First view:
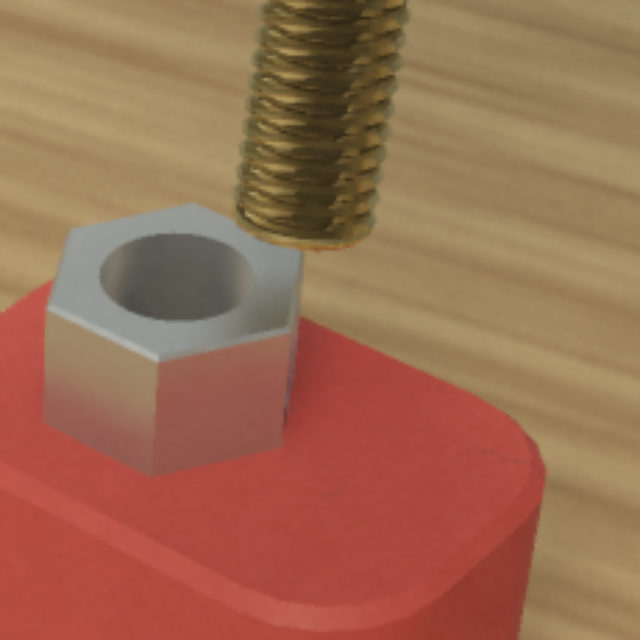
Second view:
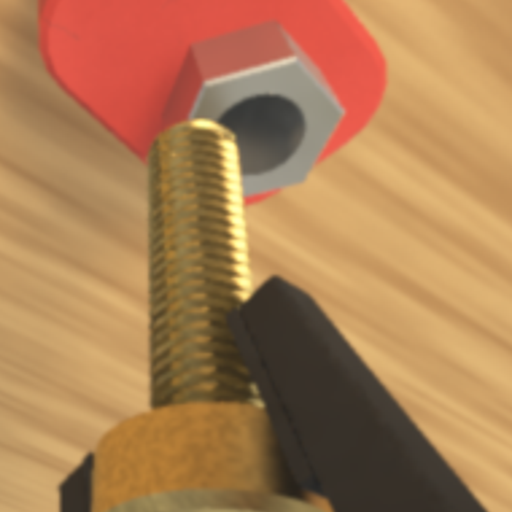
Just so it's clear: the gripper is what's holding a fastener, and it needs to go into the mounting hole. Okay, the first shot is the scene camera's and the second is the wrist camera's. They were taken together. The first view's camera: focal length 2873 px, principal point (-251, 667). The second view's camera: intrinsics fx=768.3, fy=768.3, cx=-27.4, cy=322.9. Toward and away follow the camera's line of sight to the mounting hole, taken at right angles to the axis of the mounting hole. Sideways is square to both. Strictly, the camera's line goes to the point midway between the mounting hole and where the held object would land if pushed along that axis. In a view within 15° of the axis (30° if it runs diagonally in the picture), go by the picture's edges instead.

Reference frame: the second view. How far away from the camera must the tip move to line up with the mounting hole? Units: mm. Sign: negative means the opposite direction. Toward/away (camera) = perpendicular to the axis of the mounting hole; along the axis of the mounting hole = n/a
4.9

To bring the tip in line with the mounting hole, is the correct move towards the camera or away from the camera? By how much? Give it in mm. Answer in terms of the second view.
4.9 mm away

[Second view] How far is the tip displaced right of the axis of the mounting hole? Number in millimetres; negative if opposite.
-8.6

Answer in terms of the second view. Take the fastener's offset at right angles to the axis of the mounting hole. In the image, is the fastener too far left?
Yes

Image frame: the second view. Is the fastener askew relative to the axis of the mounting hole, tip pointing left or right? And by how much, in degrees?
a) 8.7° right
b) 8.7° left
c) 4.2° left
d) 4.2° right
a

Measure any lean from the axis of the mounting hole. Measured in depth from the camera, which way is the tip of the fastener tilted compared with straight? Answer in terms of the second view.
Toward the camera

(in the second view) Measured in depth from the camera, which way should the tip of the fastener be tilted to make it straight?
Away from the camera
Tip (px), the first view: (301, 223)
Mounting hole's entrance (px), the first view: (176, 276)
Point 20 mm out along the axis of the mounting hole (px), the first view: (189, 66)
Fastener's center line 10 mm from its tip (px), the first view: (319, 108)
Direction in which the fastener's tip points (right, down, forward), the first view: [-0.04, 0.84, 0.54]
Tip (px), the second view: (191, 153)
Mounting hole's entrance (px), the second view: (257, 136)
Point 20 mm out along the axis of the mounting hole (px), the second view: (293, 221)
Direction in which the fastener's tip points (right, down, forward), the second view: [0.13, -0.80, 0.59]
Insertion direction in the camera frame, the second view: [0.05, -0.69, 0.72]
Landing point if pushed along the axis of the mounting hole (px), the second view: (185, 133)
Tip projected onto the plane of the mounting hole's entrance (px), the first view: (296, 275)
